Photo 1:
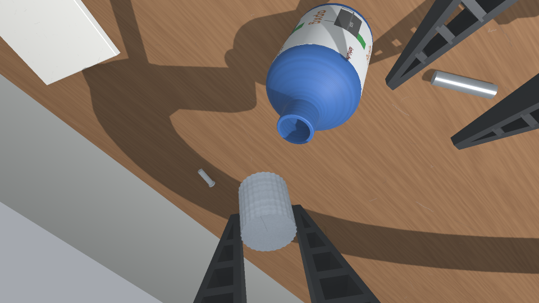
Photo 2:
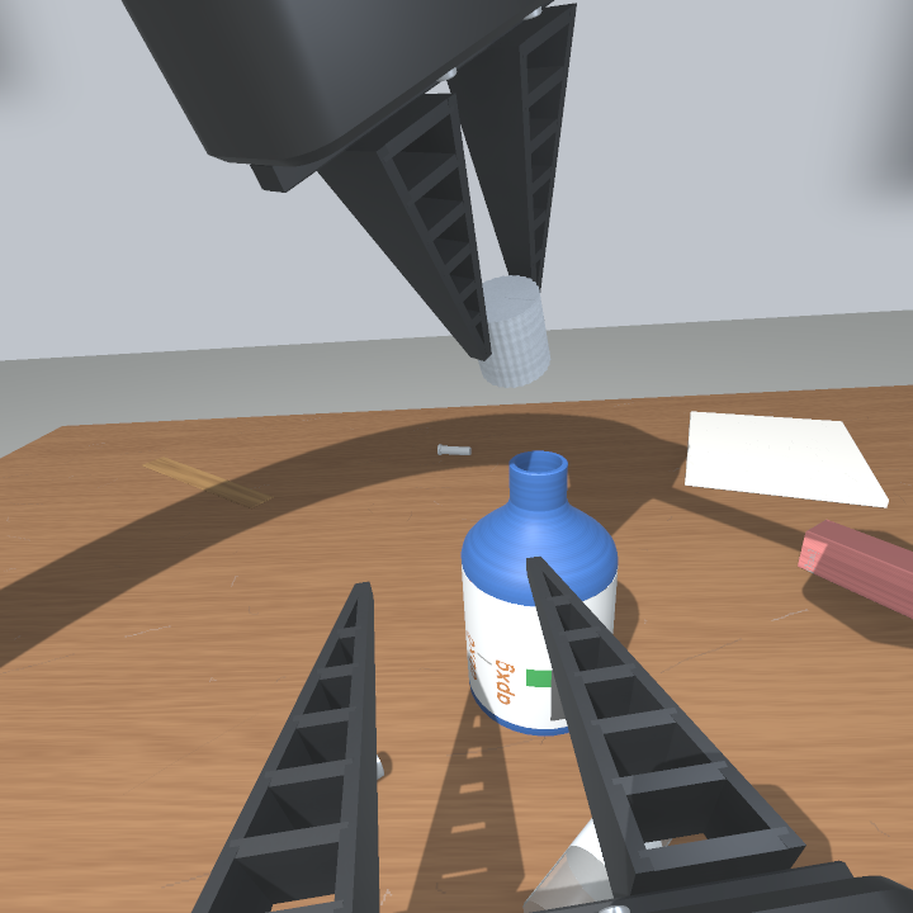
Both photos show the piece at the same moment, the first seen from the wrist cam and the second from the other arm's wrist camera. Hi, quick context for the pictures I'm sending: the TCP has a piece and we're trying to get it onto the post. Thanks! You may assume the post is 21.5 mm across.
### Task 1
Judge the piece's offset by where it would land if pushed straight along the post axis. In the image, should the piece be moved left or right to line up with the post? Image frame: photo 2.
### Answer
Right
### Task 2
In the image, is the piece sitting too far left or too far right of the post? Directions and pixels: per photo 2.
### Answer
Left
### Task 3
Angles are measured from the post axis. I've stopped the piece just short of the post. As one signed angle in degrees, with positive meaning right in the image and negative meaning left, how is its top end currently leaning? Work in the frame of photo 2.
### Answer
-9°
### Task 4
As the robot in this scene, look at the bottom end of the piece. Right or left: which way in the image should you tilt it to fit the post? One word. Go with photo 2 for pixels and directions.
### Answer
left
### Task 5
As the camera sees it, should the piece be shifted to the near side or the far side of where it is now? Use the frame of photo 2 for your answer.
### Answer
the near side
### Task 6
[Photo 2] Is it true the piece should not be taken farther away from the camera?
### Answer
Yes
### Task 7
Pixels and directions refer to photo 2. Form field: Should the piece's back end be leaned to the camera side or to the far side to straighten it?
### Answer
The back end should be leaned 26° to the far side.
